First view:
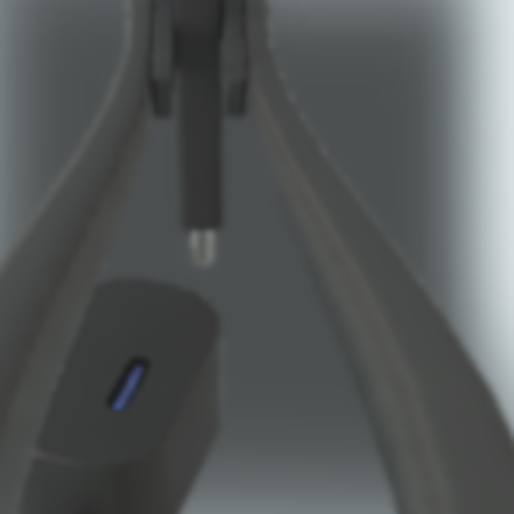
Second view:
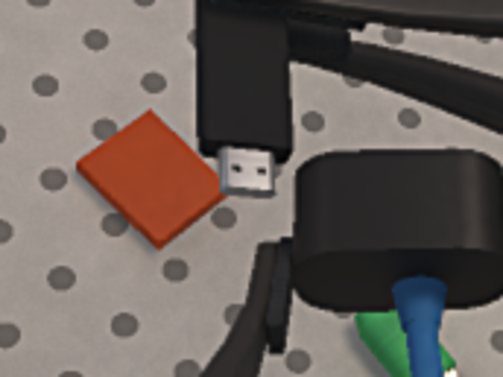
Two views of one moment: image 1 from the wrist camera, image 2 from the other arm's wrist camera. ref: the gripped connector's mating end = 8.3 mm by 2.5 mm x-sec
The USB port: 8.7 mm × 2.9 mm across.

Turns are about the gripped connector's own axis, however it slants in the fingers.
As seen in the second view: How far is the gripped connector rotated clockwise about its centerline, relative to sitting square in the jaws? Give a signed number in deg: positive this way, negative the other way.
-1.6

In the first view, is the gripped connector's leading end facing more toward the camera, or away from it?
away
